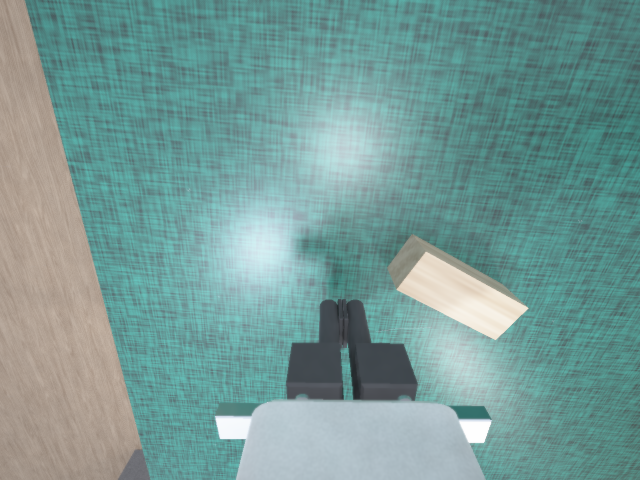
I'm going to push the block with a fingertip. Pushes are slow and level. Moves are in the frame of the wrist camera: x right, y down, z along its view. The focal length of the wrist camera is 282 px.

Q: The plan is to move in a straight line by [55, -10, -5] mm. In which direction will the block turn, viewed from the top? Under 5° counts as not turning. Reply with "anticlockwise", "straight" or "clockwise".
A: clockwise

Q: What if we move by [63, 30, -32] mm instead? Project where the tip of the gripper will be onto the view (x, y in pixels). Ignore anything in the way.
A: [485, 395]

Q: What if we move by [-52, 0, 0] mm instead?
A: [250, 312]
